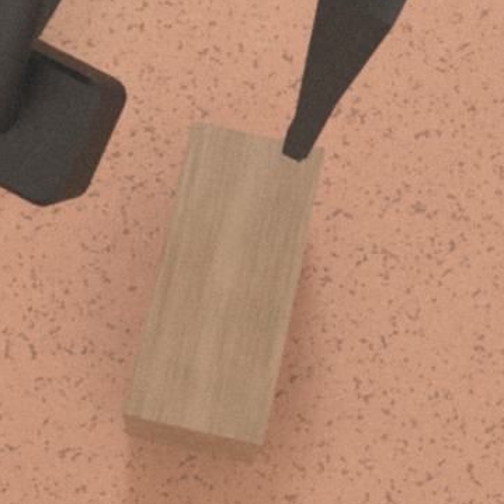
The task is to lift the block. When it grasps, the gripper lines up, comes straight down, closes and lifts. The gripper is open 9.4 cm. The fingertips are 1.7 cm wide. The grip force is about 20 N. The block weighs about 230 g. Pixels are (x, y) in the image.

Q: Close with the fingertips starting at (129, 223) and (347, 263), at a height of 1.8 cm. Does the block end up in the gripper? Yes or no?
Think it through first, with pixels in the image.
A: Way in: clear.
The fingers overlap it by 4.2 cm from their tips.
Width at the pads: 5.3 cm
Once gripped, the pads press on it head-on.
Weight: about 230 g
Center of mass: (223, 298), 2.8 cm horizontally from the middle of where it's gripped
The pads can hold that.
Answer: Yes
